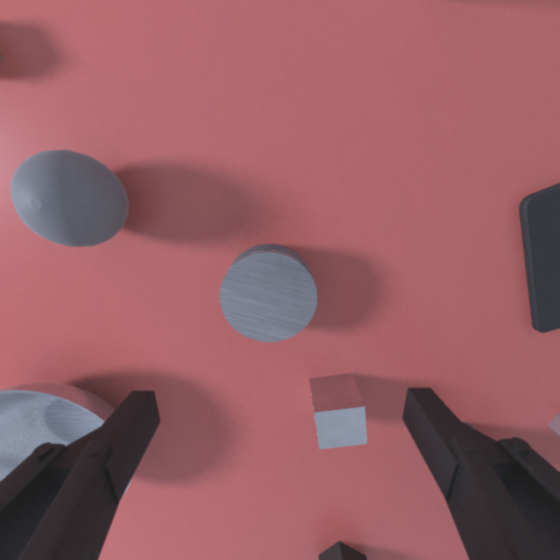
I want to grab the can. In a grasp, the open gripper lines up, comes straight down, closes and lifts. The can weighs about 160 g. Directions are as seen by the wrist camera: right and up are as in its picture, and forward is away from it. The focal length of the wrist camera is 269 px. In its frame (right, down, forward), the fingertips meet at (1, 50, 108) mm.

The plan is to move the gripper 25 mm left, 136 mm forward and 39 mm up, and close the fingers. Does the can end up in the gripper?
No

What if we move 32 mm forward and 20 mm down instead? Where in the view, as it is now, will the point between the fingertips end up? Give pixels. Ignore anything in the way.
(280, 415)

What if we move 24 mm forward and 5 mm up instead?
(281, 371)

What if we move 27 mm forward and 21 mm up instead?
(281, 338)

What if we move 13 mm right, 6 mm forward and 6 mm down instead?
(310, 413)
